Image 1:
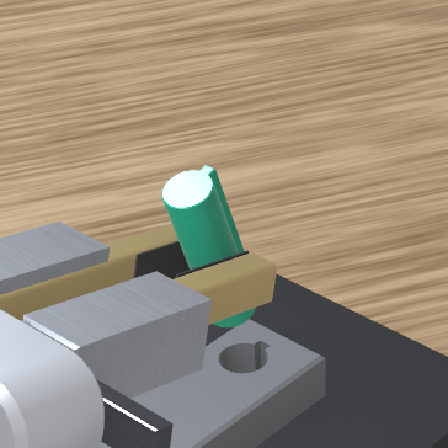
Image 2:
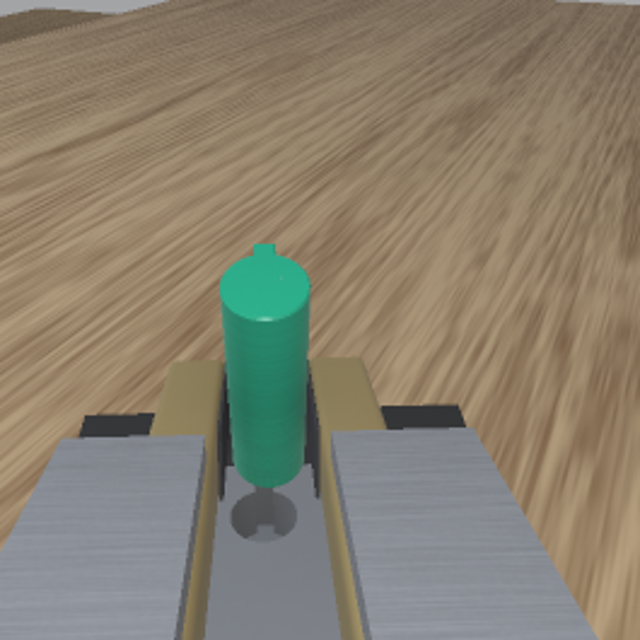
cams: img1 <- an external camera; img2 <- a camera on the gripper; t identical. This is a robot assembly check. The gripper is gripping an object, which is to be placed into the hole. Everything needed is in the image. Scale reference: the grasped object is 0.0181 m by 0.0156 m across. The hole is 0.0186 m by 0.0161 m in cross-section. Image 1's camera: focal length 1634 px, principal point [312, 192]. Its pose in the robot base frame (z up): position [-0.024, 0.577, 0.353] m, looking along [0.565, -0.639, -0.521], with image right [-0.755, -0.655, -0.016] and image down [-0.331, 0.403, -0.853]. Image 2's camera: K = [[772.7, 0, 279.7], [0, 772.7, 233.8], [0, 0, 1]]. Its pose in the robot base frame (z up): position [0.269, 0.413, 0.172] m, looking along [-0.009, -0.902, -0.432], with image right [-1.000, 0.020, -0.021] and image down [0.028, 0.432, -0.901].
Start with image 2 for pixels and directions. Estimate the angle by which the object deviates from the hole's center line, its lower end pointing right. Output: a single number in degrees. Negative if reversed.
-0.3
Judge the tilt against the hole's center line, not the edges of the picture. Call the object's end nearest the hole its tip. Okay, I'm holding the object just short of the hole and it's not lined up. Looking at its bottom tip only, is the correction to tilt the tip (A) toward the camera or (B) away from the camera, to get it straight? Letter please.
A
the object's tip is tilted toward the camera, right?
no
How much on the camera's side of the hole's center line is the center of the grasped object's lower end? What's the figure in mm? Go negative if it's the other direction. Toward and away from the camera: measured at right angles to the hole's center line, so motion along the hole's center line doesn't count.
5.8
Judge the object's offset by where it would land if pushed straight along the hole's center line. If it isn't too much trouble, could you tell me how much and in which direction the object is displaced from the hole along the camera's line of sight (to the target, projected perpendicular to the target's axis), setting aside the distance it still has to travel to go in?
5.8 mm toward the camera
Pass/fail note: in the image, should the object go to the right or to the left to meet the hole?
To the left
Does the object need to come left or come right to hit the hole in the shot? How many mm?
Left, 1.6 mm
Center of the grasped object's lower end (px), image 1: [232, 309]
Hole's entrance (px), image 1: [243, 358]
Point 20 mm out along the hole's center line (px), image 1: [241, 307]
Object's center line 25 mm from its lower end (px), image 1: [212, 256]
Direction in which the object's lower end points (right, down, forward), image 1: [0.20, 0.69, 0.70]
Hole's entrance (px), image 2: [263, 515]
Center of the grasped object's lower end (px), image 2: [268, 455]
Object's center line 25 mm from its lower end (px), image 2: [267, 387]
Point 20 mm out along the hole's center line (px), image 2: [261, 449]
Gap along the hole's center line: 23.4 mm
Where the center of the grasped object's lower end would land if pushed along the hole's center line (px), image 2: [271, 534]
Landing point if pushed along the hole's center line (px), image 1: [235, 368]
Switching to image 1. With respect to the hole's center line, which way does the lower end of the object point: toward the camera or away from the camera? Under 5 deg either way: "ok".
Away
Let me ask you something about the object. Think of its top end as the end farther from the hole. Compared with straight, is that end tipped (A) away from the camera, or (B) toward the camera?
B
